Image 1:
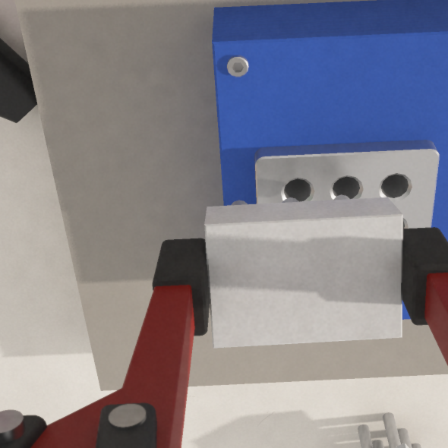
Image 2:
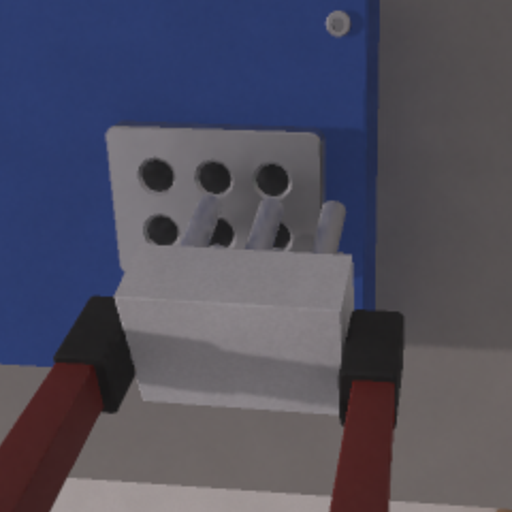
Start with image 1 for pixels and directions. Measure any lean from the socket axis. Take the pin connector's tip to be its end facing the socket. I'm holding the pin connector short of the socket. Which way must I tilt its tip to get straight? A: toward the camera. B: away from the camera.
A
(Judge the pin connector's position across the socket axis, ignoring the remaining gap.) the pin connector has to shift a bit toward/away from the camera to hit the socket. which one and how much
away, 4 mm
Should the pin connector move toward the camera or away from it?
away
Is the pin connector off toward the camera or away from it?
toward
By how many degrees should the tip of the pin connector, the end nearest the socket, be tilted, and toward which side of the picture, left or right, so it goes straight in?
3.7° to the right
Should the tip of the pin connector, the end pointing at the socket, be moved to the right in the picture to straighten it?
Yes
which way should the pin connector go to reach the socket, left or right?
right
